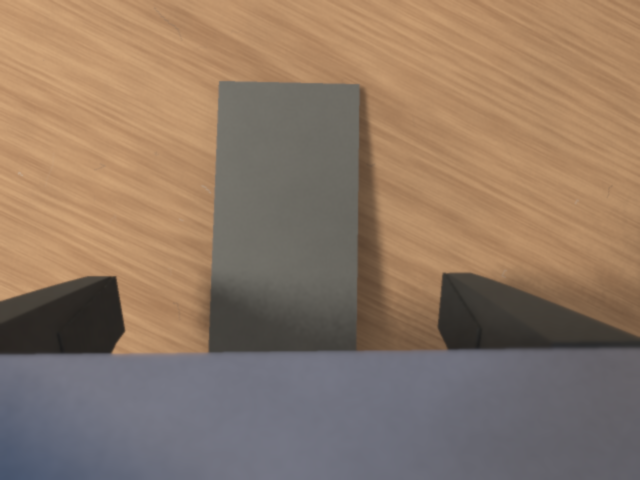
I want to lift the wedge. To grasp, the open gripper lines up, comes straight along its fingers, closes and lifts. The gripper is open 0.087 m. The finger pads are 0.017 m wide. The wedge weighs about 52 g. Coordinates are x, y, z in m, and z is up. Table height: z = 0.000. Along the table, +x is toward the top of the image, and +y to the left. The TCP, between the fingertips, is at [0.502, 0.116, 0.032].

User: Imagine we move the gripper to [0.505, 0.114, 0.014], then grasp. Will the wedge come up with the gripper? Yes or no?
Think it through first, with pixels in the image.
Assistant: Open fingertips: [152, 283] and [431, 280]
Their height above the table: 0.014 m
Way in: clear.
The fingers overlap it by 0.004 m from their tips.
Width at the pads: 0.045 m
Once gripped, the pads press on it head-on.
Weight: about 52 g
Center of mass: [285, 286]
The pads can hold that.
Answer: Yes
